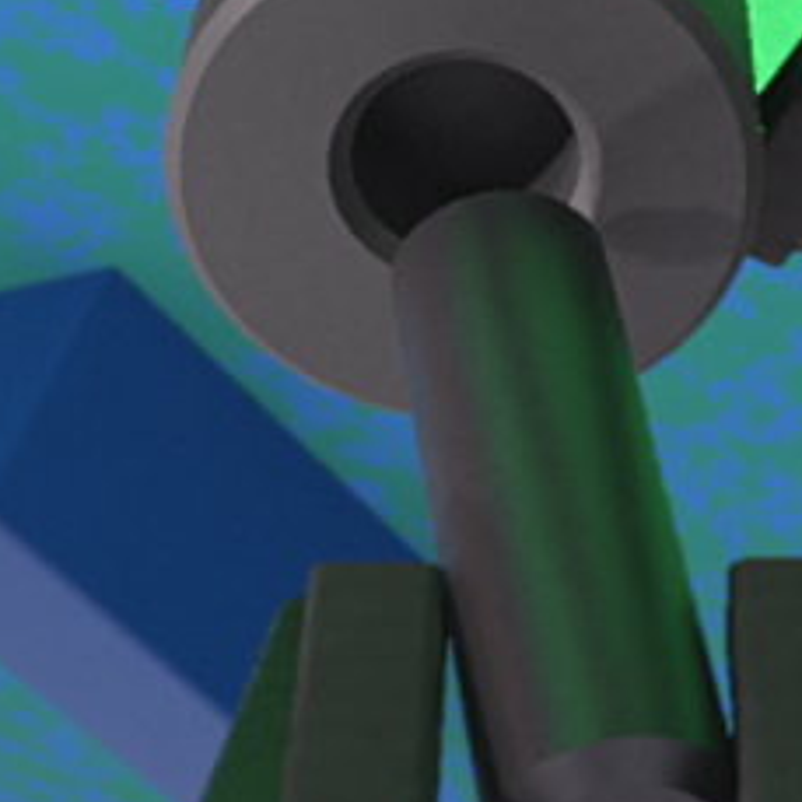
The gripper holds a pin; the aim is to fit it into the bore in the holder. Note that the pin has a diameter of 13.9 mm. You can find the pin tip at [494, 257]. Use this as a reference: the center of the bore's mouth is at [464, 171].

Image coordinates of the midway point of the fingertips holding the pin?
[585, 606]
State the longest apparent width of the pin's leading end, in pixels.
162 px
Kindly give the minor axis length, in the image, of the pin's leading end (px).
121 px
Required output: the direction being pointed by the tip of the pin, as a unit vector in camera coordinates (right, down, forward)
[-0.15, -0.67, 0.73]
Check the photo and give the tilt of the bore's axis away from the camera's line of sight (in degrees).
31 deg
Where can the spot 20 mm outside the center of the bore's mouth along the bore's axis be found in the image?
[451, 347]
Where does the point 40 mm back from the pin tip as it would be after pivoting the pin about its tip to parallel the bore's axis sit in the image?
[470, 676]
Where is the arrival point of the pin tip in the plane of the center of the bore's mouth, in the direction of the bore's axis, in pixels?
[497, 214]
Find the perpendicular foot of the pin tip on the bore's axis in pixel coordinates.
[461, 214]
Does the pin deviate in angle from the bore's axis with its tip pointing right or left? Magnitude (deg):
left, 10 deg
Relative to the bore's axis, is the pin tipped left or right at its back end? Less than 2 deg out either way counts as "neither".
right
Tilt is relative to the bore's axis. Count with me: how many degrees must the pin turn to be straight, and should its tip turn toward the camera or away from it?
7 degrees, away from the camera.
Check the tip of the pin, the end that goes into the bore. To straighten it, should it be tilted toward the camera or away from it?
Away from it
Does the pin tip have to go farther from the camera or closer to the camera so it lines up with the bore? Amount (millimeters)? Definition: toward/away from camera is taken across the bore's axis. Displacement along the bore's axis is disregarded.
closer, 3.1 mm
